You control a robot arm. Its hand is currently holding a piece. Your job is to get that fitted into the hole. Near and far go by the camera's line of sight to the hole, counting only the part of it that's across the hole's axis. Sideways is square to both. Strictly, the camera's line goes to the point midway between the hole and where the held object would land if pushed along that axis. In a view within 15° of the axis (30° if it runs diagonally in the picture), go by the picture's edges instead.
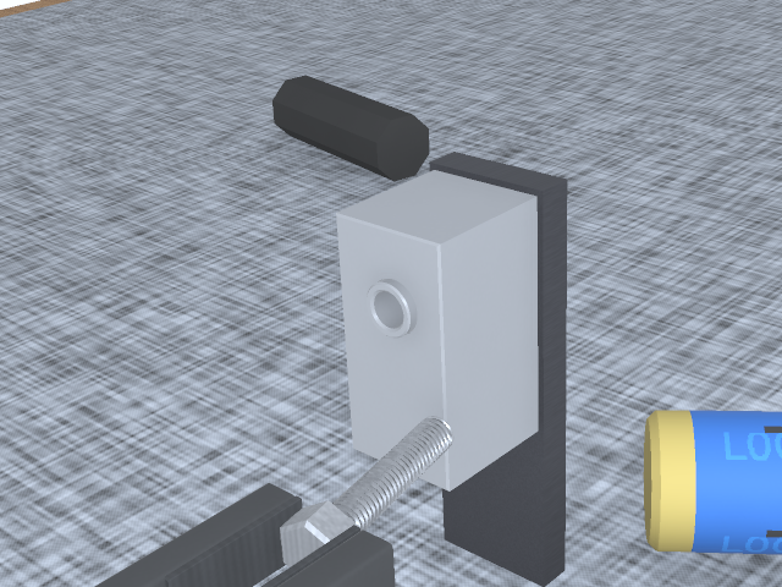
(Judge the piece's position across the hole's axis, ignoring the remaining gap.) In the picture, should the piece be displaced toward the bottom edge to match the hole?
No

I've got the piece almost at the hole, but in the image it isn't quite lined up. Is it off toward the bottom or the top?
bottom

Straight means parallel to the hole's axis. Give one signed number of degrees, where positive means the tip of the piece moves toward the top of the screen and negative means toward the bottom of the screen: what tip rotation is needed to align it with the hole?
-7

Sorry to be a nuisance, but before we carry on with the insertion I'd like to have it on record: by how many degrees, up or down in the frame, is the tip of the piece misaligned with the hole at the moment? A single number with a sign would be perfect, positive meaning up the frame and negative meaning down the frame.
+7°

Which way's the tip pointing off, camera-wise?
Away from the camera.
